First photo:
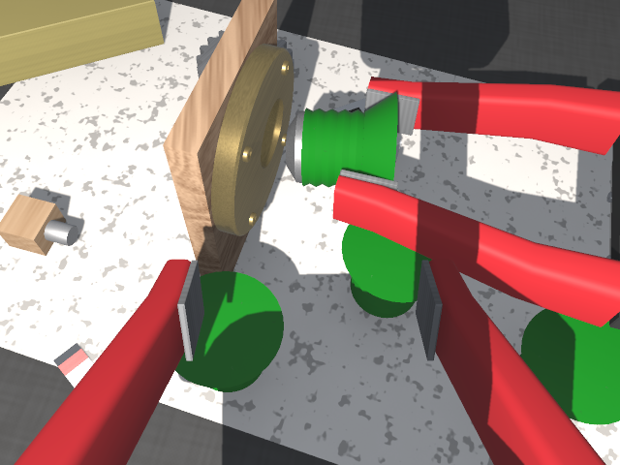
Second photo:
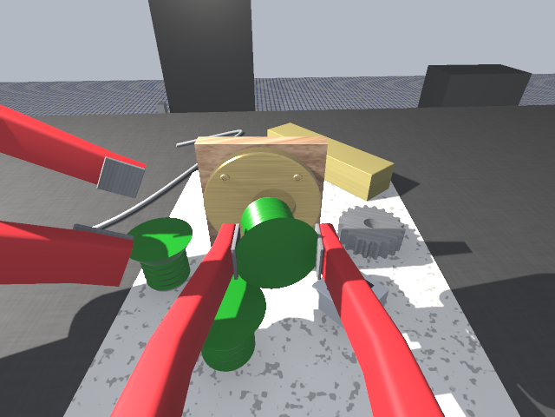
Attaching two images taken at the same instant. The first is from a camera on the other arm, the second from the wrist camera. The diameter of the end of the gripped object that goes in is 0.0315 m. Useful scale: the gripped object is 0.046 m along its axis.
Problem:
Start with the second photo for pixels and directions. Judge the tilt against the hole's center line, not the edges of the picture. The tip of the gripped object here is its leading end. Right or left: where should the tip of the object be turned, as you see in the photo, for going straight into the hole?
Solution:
right
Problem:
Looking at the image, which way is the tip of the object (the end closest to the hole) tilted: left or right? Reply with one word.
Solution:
left
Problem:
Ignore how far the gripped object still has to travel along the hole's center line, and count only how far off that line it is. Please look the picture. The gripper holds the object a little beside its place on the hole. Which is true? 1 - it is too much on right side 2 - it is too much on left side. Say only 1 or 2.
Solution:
2
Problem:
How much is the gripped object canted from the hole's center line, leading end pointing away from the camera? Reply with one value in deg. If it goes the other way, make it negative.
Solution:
5
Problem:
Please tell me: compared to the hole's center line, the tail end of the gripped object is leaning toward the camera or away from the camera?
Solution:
Toward
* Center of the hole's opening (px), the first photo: (272, 133)
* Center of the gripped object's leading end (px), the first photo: (288, 146)
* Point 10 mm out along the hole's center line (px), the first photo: (293, 139)
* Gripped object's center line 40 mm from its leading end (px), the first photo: (378, 150)
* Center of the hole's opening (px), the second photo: (273, 207)
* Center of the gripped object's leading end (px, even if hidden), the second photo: (265, 214)
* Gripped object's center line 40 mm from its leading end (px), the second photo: (276, 249)
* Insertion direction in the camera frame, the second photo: [0.00, -0.57, 0.82]
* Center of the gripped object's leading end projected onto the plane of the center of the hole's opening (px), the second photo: (265, 206)
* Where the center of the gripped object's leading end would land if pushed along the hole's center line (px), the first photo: (268, 141)
